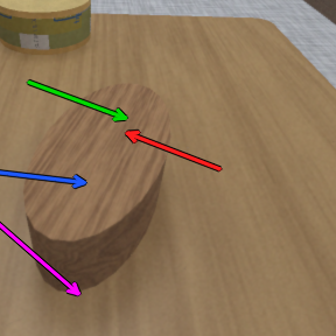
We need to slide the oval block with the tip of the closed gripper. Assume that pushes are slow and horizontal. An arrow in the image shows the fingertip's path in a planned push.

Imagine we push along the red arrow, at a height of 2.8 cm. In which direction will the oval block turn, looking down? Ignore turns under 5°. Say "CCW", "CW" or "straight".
CCW
